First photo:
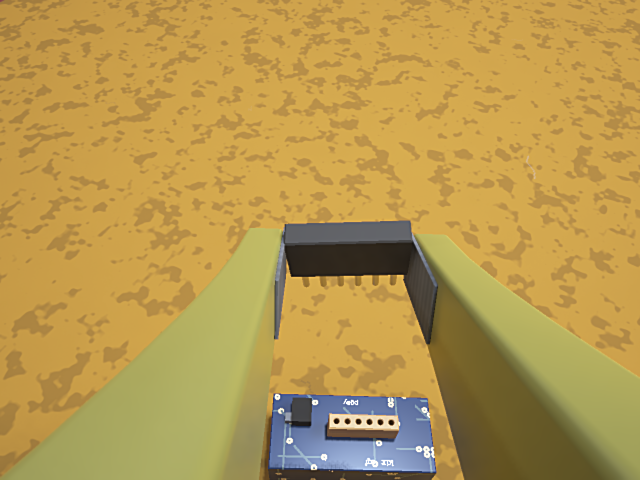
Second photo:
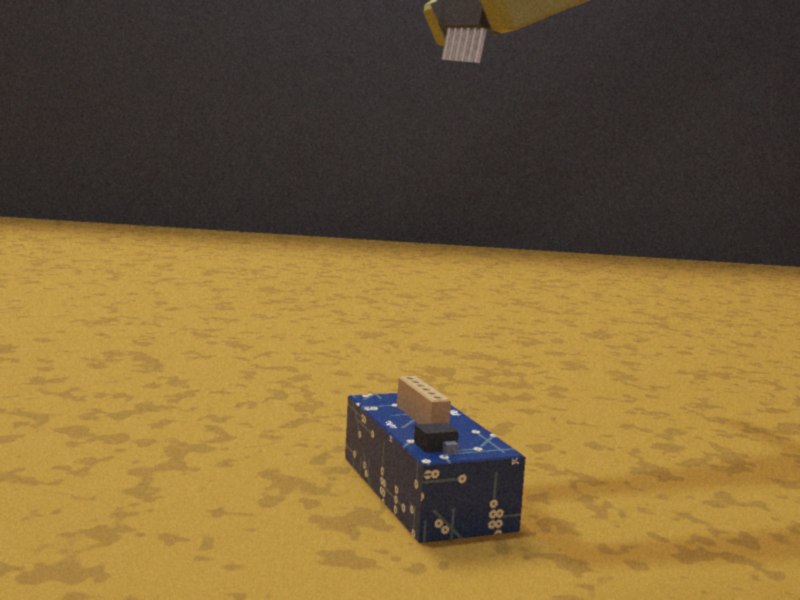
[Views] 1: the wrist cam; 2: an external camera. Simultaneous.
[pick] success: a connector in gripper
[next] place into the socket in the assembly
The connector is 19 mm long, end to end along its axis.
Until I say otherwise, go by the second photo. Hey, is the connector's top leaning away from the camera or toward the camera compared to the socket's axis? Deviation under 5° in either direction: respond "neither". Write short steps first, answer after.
Lower end at (459, 61)
10 mm back along its center line: (469, 14)
If it were straight, that would be at (462, 13)
The difference has a component of 0.4 px toward the camera
At about 0.72 px/mm, that's 0.4 / 0.72 = 0.6 mm
Its top leans asin(0.6 / 10) = 3° that way, so its lower end points away from the camera
=> neither

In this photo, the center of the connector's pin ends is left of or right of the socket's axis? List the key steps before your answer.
Lower end at (459, 61), socket at (423, 387)
Gap along the axis ≈ 76.9 mm
Pushed straight in, it lands at (438, 400)
Its miss has a component of 15.1 px right
Scale that way ≈ 4.18 px/mm
Offset = 15.1 / 4.18 = 3.6 mm
=> right

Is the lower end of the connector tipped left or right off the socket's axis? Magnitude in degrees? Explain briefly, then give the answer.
Lower end at (459, 61)
10 mm back along its center line: (469, 14)
If it were straight, that would be at (462, 13)
The difference has a component of 6.5 px right
At about 4.61 px/mm, that's 6.5 / 4.61 = 1.4 mm
Its top leans asin(1.4 / 10) = 8° that way, so its lower end points left
=> 8° left

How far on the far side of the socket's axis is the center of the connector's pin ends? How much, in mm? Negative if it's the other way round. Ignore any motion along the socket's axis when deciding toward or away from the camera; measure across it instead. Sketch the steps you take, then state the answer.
The second photo: lower end at (459, 61), socket at (423, 387)
The first photo: lower end at (349, 283), socket at (363, 421)
Let g be the gap along the axis, d the offset away from the second photo's camera, and s the offset to the right in the second photo
s ≈ 3.6 mm
In the second photo it looks 71.5 mm out along the axis: 0.97 g + 0.26 d = 71.5
In the first photo it looks -10.7 mm across the axis (right is positive): 1.0 d - 0.09 s = -10.7
Solving: g = 76.5 mm, d = -10.4 mm
=> -10.4

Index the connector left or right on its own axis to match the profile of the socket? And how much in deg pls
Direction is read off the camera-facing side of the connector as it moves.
0°
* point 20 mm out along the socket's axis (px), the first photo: (371, 397)
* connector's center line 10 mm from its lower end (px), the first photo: (348, 258)
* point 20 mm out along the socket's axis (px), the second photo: (428, 307)
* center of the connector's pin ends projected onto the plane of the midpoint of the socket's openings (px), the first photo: (329, 417)

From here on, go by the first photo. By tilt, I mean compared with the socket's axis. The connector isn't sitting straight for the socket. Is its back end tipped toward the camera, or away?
Toward

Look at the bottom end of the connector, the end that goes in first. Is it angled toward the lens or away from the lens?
away

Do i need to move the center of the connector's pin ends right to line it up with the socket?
yes

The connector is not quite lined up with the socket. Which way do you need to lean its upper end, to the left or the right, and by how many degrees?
To the right, 4°

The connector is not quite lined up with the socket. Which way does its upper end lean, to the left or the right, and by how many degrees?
To the left, 4°
